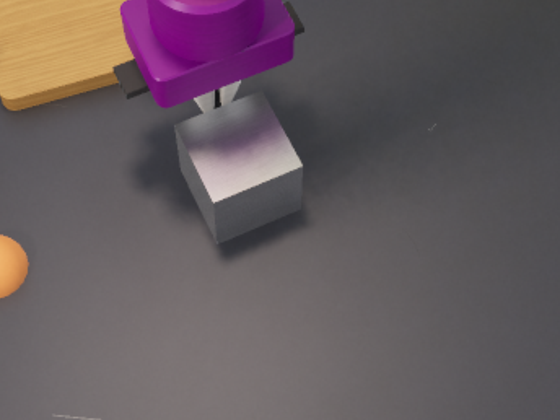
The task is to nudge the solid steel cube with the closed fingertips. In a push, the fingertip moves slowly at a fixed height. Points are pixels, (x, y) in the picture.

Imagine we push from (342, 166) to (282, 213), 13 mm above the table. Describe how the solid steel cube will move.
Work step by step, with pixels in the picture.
In the picture, it goes mostly left.
The center of mass is at (239, 168). Projected to the push's height, it's at (239, 180).
The push's line passes below the center of mass.
Pushing left, below the center of mass, turns it clockwise.
Answer: It slides, and turns clockwise by about 35° (seen from above).
